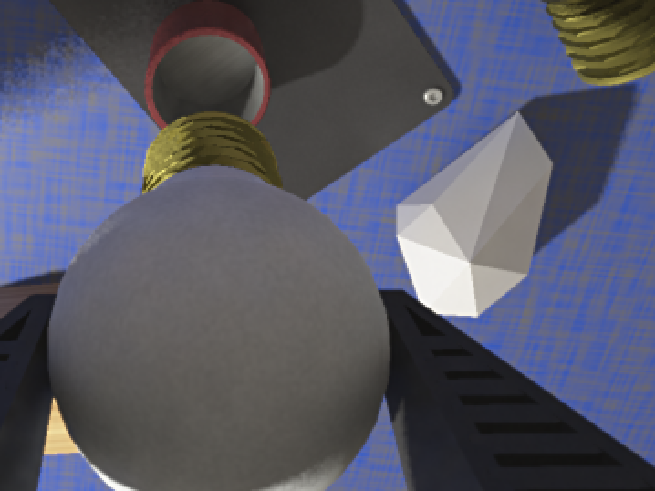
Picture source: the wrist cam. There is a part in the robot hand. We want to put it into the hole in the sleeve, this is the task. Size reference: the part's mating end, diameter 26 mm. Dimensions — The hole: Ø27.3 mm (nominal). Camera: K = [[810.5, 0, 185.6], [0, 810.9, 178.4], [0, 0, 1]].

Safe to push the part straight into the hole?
Yes. It's lined up and straight, so slide it straight in.
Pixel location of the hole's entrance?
[207, 89]
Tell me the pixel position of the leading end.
[210, 170]
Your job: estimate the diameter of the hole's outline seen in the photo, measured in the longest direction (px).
112 px
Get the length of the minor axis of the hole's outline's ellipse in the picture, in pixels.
106 px
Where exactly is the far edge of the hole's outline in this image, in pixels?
[209, 141]
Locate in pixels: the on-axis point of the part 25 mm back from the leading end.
[213, 234]
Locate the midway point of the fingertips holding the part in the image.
[216, 316]
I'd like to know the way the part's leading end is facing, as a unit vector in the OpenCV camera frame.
[0.01, -0.43, 0.90]
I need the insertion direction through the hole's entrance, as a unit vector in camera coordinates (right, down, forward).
[0.01, -0.43, 0.90]
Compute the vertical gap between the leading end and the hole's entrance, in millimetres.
47 mm
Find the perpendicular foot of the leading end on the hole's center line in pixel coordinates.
[210, 170]
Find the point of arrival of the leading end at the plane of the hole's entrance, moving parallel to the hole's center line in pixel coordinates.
[207, 90]
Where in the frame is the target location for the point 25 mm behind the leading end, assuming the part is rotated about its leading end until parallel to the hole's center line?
[213, 234]
